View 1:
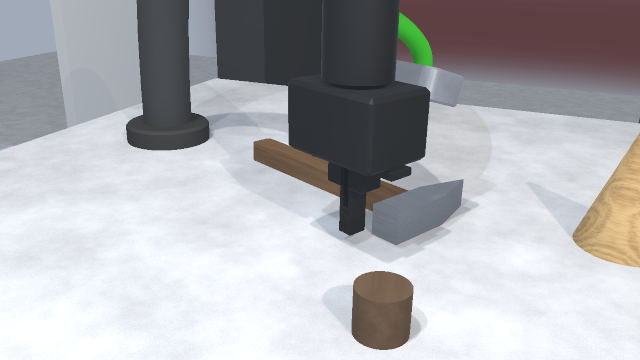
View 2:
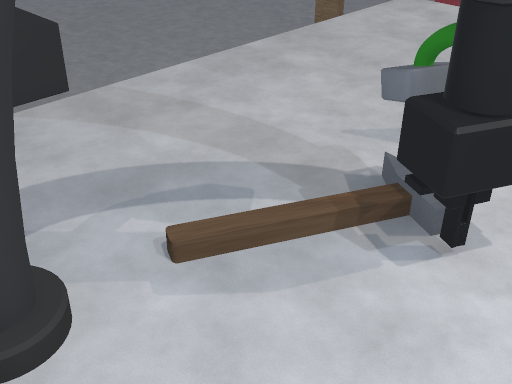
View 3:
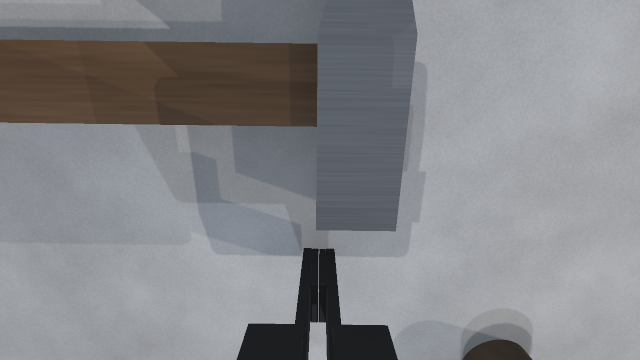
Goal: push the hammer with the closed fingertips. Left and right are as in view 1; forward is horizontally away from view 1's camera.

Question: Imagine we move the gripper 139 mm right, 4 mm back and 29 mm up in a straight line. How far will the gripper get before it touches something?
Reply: About 22 mm
